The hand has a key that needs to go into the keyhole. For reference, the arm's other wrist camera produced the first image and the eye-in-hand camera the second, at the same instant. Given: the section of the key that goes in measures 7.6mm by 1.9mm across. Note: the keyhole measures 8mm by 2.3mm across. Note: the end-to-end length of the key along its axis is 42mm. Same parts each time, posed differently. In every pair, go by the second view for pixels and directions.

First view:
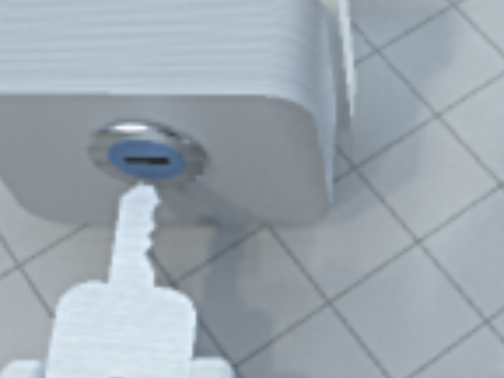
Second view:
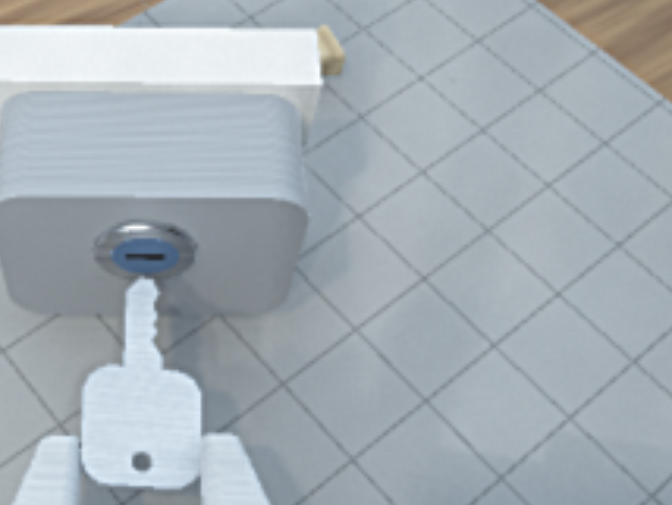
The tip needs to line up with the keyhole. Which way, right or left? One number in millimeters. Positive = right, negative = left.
0
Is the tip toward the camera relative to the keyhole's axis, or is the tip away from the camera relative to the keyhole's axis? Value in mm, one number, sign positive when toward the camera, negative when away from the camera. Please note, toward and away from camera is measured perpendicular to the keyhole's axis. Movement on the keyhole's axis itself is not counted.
-2
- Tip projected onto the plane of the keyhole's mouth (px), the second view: (145, 261)
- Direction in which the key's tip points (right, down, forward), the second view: [0.02, -0.93, 0.38]
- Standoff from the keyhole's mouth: 4 mm

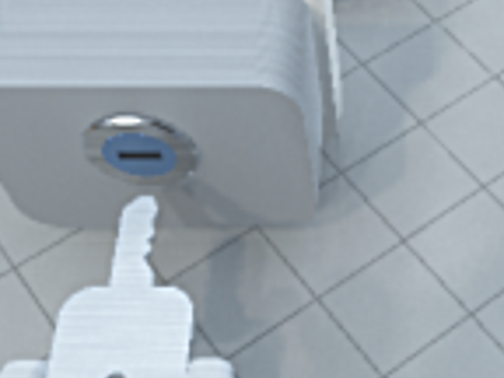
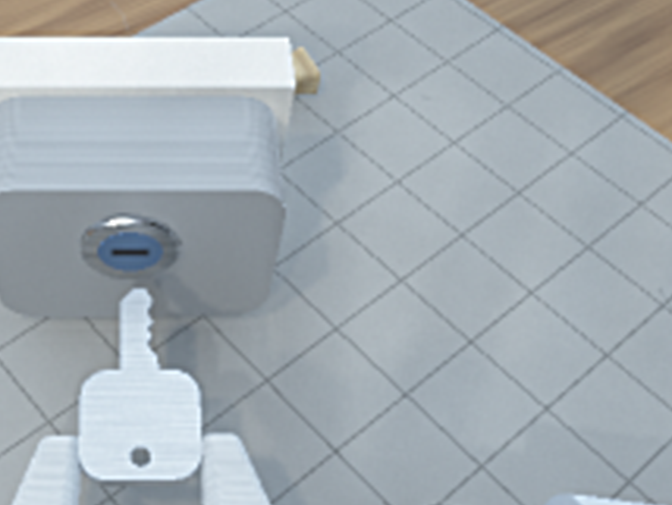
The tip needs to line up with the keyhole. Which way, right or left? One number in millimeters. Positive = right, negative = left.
-2
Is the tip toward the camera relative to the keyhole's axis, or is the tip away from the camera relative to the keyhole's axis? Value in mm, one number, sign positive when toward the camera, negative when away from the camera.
-3
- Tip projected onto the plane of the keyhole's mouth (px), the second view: (139, 259)
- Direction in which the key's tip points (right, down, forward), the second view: [-0.02, -0.85, 0.52]
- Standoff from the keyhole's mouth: 8 mm

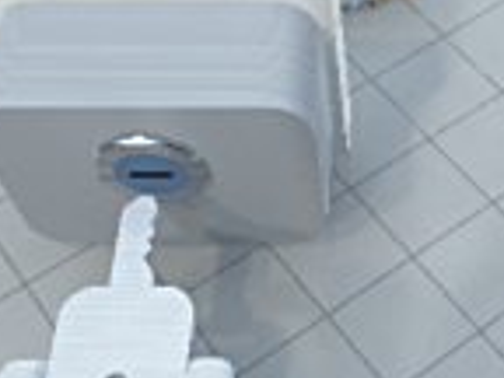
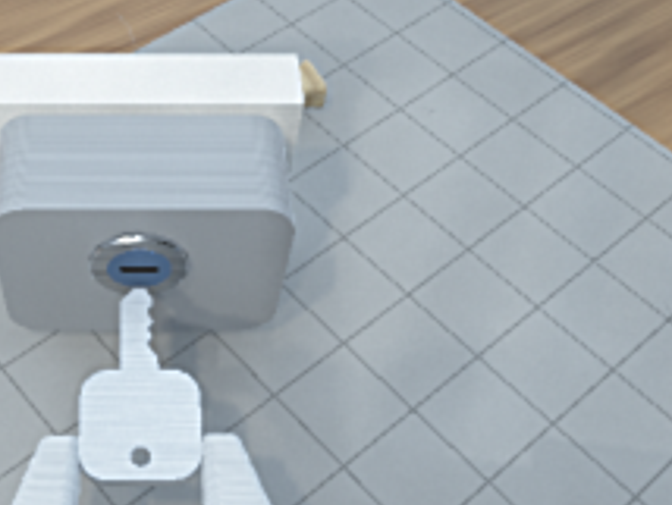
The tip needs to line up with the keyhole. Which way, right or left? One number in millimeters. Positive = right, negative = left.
0
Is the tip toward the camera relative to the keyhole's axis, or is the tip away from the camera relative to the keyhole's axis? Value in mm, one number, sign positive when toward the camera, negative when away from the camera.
0
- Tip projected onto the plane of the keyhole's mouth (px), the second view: (139, 269)
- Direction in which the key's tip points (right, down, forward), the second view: [-0.02, -0.85, 0.52]
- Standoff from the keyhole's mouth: 6 mm

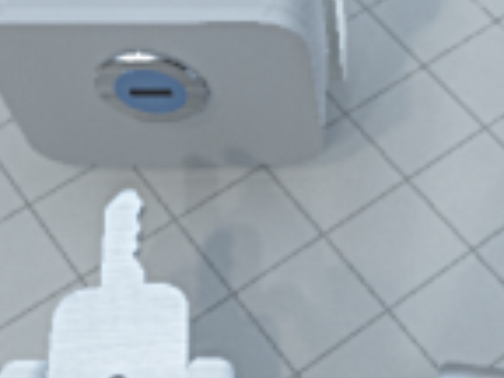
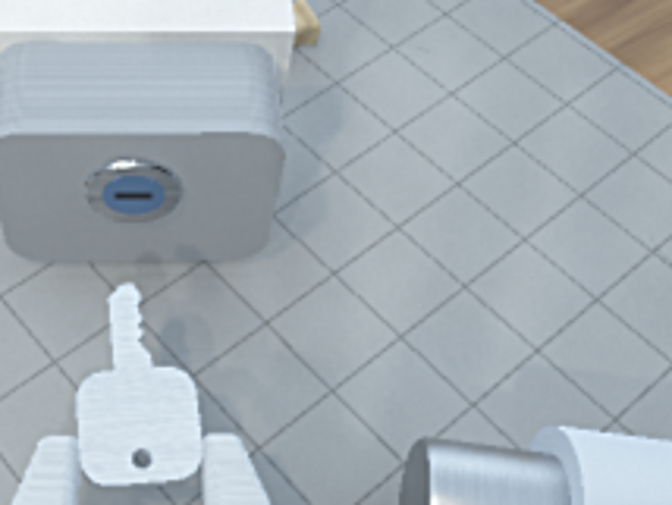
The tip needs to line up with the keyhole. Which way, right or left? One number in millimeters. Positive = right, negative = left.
1
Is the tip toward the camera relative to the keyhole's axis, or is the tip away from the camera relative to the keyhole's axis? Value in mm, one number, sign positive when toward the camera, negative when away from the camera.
-2
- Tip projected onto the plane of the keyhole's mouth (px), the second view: (126, 199)
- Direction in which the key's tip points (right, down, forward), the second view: [-0.10, -0.89, 0.45]
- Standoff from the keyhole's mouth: 22 mm
